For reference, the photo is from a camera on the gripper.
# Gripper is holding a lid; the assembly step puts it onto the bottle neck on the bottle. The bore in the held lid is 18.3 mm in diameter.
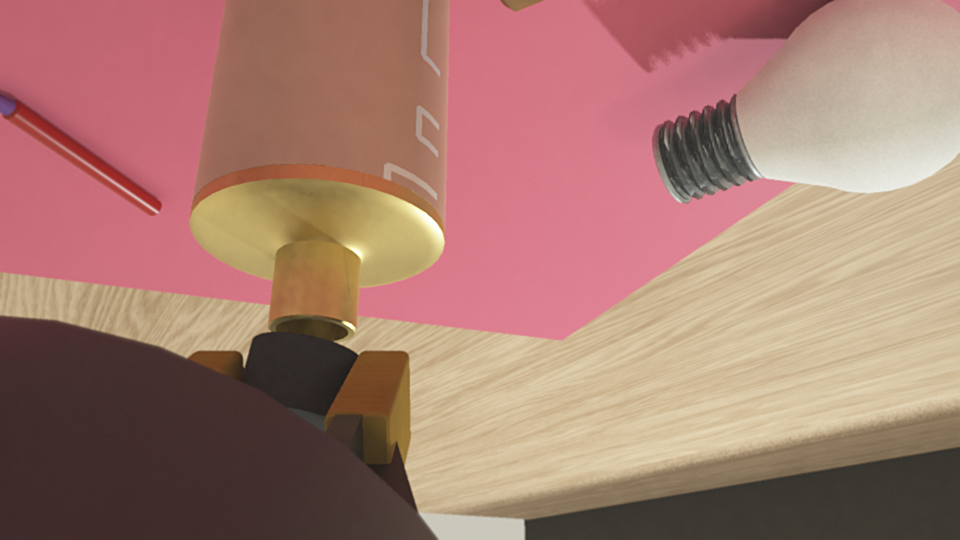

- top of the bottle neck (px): x=312, y=331
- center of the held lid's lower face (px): x=308, y=350
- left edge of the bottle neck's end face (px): x=267, y=328
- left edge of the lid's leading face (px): x=252, y=339
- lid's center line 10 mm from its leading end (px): x=296, y=398
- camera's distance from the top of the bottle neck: 16.4 cm
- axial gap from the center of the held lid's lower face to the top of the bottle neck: 4 mm
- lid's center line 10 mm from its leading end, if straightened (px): x=303, y=399
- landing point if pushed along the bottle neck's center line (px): x=309, y=334
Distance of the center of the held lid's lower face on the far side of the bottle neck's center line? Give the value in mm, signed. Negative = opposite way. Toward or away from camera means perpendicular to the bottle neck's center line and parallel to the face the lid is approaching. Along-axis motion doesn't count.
2
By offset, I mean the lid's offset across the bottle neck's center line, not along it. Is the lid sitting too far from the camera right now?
Yes
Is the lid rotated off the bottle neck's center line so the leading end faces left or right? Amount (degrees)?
right, 8°
